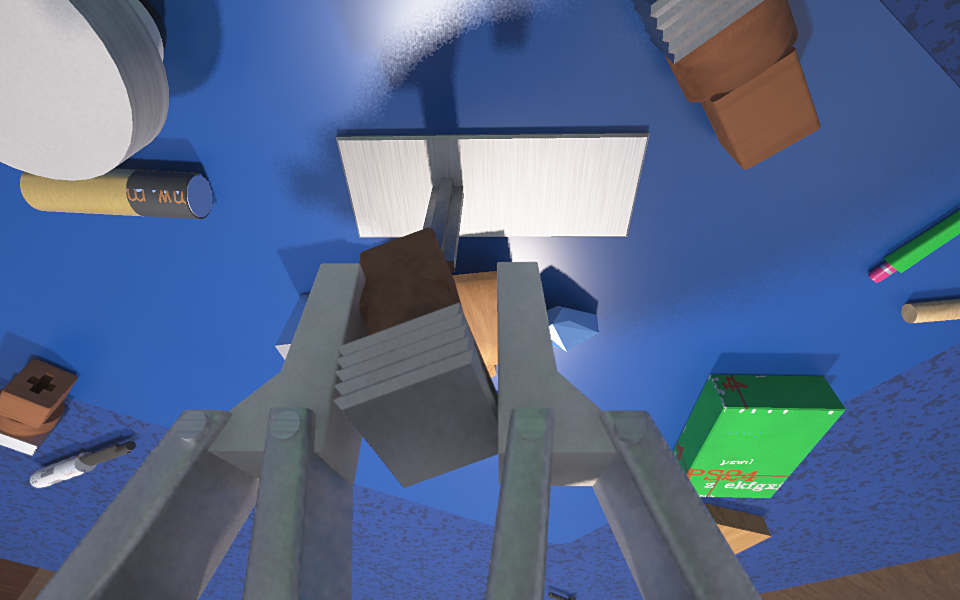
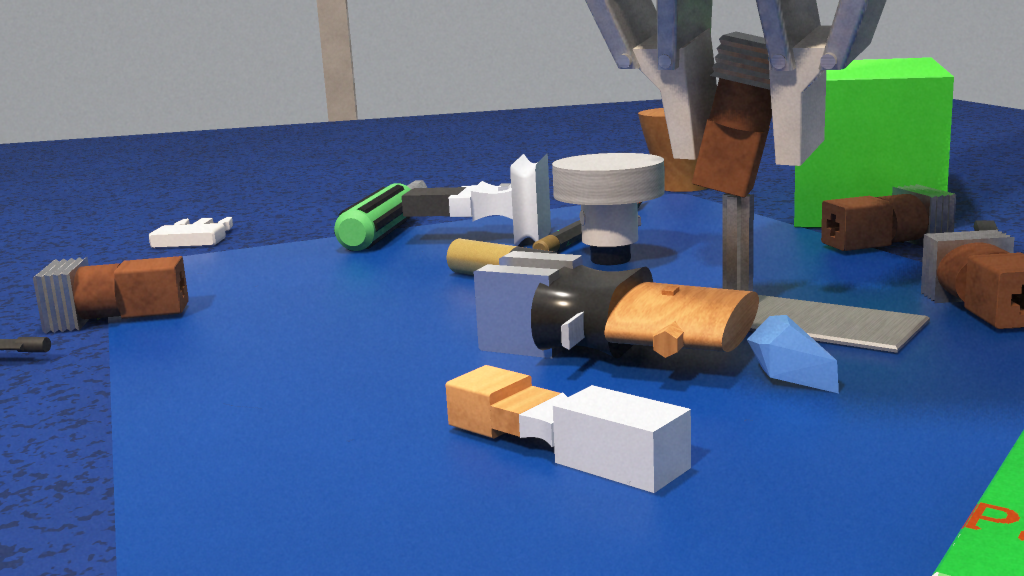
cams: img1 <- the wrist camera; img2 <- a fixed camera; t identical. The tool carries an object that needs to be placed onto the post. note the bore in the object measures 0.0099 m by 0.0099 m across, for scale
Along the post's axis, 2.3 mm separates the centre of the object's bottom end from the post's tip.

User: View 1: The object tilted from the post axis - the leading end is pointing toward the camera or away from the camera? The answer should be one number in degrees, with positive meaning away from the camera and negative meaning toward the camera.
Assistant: 7
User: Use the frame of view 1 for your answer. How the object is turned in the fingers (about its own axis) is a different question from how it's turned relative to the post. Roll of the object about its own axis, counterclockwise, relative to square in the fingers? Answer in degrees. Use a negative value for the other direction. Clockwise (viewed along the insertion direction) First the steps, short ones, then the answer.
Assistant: Across its leading end, its midline runs from (374, 282) to (444, 256)
Square in the fingers, that would run from (371, 274) to (446, 264)
So it's rolled about 15° counterclockwise
Answer: 15
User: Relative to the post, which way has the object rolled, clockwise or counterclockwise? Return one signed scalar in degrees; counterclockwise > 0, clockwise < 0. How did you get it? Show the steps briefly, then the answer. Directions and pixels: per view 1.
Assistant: Across its leading end, its midline runs from (374, 282) to (444, 256)
Matched to the post, that would run from (371, 274) to (446, 264)
So it's rolled about 15° counterclockwise
Answer: 15
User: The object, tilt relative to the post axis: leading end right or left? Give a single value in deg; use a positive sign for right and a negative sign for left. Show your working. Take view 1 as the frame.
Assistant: Leading end at (409, 269)
30 mm back along its center line: (421, 351)
If it were straight, that would be at (386, 361)
The difference has a component of 32.2 px right
At about 5.11 px/mm, that's 32.2 / 5.11 = 6.3 mm
Its tail end leans asin(6.3 / 30) = 12° that way, so its leading end points left
Answer: -12
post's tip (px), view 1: (435, 266)
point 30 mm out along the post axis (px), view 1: (419, 356)
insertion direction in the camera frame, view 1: [0.03, -0.66, 0.75]
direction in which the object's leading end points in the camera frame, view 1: [-0.20, -0.59, 0.78]
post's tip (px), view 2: (738, 194)
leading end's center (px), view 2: (722, 186)
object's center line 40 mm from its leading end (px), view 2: (753, 68)
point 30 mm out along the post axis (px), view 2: (738, 104)
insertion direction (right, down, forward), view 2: [0.05, 0.96, 0.27]
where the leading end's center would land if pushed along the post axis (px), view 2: (722, 192)
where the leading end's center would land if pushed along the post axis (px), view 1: (410, 263)
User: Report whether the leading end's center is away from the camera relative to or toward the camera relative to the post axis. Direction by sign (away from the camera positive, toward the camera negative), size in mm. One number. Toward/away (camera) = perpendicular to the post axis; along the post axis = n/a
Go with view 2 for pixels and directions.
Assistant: 3.4
